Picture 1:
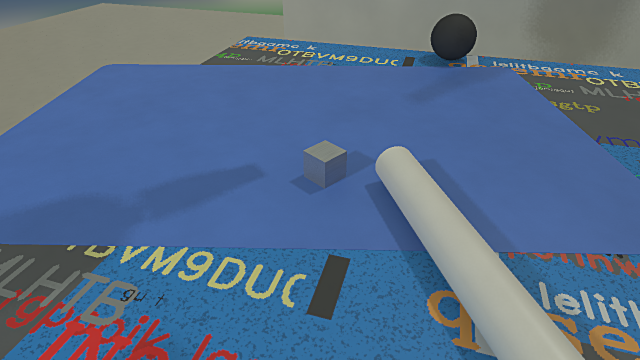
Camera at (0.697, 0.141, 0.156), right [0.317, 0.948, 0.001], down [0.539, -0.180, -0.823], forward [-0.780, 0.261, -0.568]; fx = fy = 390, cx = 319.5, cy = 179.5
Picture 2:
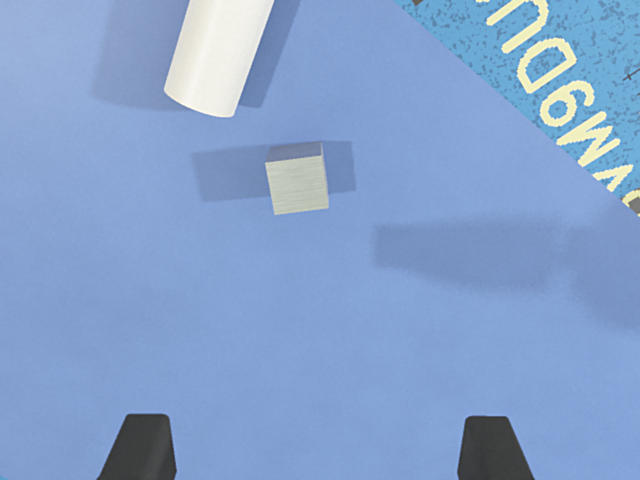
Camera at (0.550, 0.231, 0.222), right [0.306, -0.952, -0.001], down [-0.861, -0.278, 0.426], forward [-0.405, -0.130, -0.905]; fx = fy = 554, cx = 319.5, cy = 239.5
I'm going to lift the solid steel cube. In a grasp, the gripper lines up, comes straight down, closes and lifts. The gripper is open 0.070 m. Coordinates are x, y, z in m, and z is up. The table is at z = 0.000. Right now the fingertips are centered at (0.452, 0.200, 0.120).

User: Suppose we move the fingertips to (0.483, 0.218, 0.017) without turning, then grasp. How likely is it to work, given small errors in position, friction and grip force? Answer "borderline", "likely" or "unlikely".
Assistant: likely
